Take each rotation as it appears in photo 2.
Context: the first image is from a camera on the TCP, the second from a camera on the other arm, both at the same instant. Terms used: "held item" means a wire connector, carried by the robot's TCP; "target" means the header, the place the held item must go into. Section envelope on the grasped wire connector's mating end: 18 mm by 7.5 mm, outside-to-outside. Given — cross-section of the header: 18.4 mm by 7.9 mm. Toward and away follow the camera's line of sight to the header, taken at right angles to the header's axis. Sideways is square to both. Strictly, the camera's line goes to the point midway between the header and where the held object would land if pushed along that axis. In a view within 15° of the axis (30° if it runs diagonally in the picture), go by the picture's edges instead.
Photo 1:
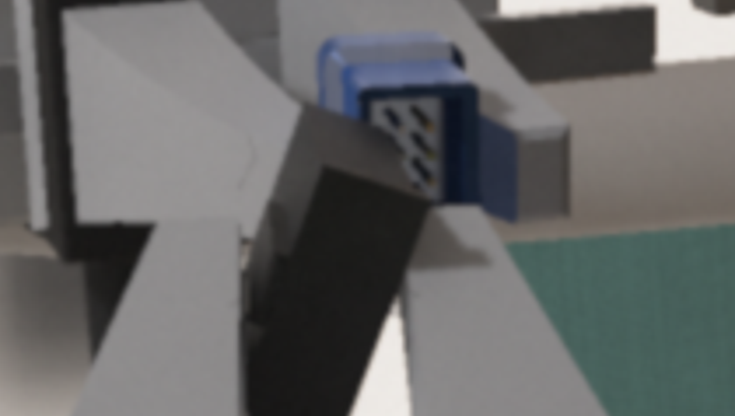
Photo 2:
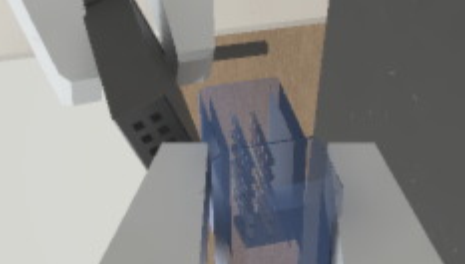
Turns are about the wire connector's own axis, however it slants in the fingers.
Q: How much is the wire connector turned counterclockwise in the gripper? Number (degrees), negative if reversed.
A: 21.6
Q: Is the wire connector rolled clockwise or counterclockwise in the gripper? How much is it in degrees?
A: 21.6 degrees counterclockwise
